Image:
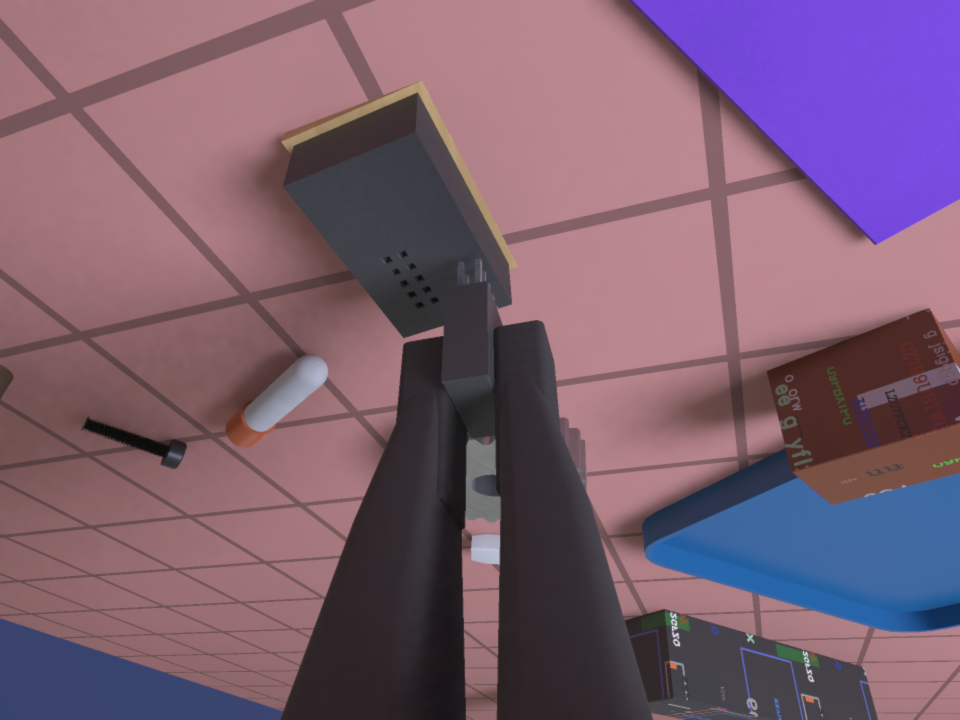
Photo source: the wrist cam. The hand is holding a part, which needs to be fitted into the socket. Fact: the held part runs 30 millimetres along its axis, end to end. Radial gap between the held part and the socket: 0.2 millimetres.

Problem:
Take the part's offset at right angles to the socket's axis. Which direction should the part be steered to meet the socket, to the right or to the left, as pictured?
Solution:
It should be steered to the left.
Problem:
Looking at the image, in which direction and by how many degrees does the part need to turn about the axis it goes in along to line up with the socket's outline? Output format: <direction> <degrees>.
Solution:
counterclockwise 8.5
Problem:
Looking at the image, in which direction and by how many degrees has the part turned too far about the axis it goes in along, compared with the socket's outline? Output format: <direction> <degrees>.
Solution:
clockwise 8.5
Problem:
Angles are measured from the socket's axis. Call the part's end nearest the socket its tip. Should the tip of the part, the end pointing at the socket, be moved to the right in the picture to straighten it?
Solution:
No
